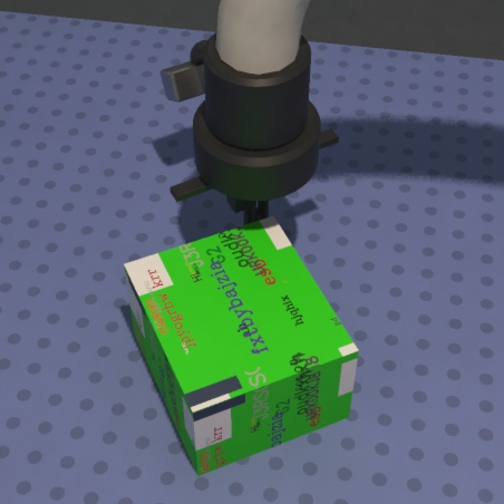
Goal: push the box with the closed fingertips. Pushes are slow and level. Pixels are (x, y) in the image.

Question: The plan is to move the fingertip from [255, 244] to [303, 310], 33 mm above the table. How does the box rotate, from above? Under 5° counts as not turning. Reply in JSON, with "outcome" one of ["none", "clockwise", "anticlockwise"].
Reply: {"outcome": "clockwise"}
